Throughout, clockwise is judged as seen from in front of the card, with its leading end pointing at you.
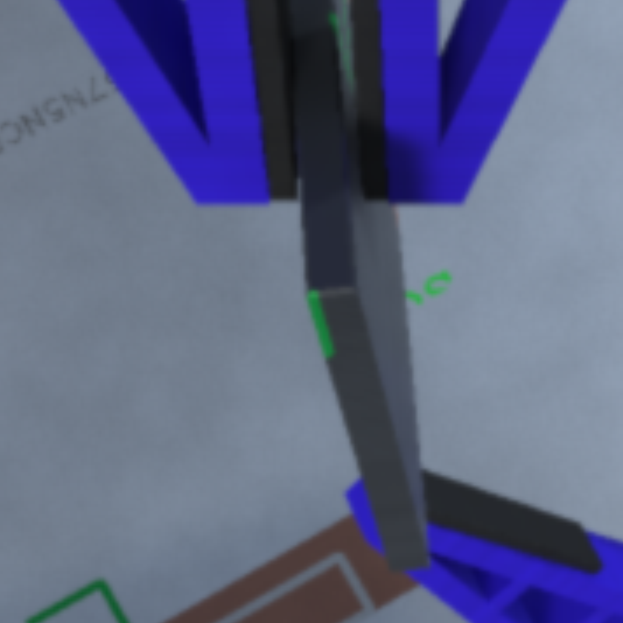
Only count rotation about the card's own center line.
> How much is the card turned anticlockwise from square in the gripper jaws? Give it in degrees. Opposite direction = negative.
-5
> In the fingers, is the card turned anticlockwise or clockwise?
clockwise
